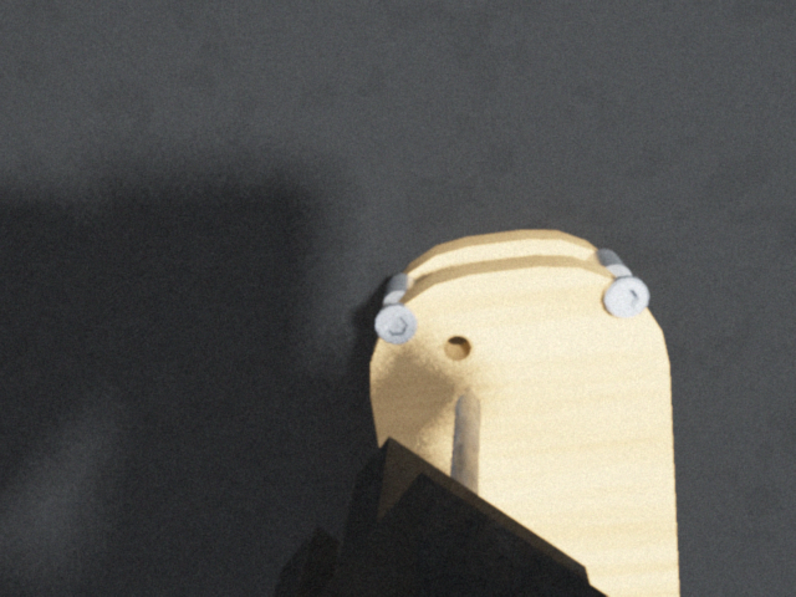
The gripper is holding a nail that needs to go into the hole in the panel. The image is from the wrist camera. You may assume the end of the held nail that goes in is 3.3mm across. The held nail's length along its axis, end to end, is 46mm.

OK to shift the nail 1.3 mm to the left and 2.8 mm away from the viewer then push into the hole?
No. That move goes the wrong way. Tilt the nail's back end 3 degrees to the right and 5 degrees toward the viewer, pivoting on its tip. Move the nail 1.3 mm to the left and 2.8 mm toward the viewer. Then guide it straight in.
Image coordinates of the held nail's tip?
(469, 387)
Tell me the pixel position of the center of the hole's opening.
(457, 349)
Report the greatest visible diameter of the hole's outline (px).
27
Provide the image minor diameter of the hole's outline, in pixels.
25
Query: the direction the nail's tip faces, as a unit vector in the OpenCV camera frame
[0.11, -0.39, 0.92]
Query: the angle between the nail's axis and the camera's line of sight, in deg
29
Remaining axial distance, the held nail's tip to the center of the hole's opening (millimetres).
6.8 mm
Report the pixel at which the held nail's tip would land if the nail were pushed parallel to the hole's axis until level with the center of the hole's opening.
(467, 367)
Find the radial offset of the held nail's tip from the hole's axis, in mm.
3.1
